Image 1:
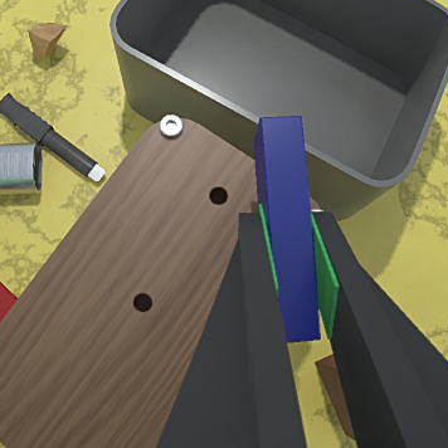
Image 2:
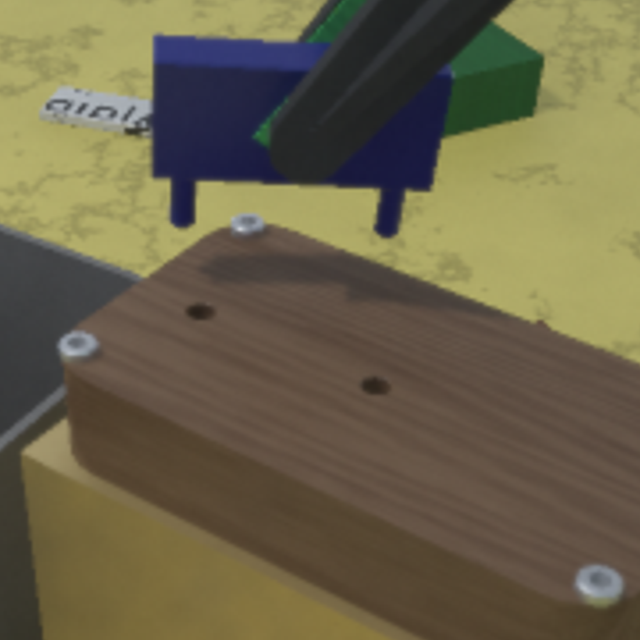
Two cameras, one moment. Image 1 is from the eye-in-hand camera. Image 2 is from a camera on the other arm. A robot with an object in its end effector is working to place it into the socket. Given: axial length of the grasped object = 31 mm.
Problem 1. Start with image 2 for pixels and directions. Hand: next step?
Tilt the object's rear end 3 degrees left and 3 degrees away from the camera, pivoting on its leading end. Roll it 37 degrees clockwise, as seen from its rear end. Shift the object 1 mm right and 24 mm toward the camera. Then push it straight in.

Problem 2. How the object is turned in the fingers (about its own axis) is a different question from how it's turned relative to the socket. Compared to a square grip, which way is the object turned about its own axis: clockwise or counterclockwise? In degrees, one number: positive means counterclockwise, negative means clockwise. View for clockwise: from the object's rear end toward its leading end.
3
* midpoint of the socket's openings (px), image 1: (181, 248)
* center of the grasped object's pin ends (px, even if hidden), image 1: (273, 241)
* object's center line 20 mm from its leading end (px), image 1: (283, 232)
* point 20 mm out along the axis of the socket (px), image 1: (180, 237)
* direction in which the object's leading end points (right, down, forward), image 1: [0.00, 0.34, 0.94]
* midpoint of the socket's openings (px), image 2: (286, 347)
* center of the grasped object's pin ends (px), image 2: (284, 228)
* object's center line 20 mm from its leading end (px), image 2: (295, 119)
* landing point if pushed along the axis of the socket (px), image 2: (282, 270)
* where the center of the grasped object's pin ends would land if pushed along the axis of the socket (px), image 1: (269, 245)

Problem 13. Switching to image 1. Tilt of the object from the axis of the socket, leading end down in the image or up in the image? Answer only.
up
